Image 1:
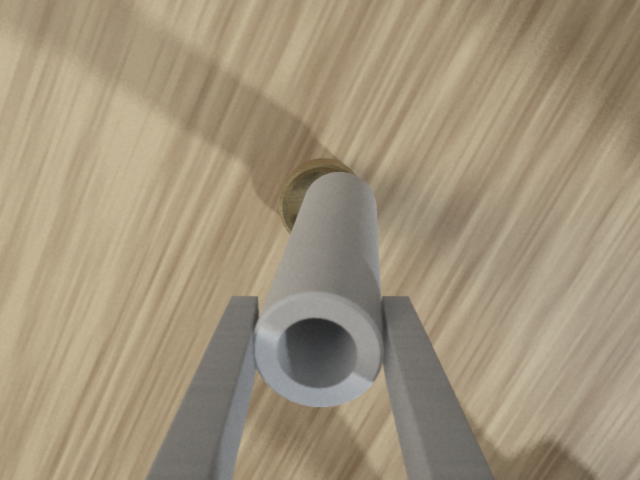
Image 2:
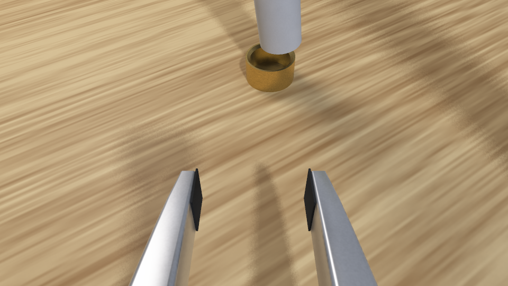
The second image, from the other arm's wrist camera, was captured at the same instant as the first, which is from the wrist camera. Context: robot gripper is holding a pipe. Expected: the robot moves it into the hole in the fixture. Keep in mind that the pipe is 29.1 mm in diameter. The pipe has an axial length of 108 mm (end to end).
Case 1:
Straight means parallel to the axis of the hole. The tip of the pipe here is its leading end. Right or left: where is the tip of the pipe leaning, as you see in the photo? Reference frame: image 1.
right
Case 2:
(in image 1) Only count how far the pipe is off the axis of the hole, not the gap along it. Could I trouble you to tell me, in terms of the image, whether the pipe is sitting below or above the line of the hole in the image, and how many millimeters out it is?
Above, 2.6 mm
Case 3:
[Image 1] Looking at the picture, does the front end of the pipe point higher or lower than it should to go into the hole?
higher
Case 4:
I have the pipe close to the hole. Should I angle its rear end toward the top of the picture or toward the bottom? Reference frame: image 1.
Top
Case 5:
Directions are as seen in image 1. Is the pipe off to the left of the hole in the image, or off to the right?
It's off to the right.
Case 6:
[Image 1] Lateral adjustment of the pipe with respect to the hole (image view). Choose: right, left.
Left
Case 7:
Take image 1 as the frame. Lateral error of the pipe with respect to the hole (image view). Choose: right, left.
Right
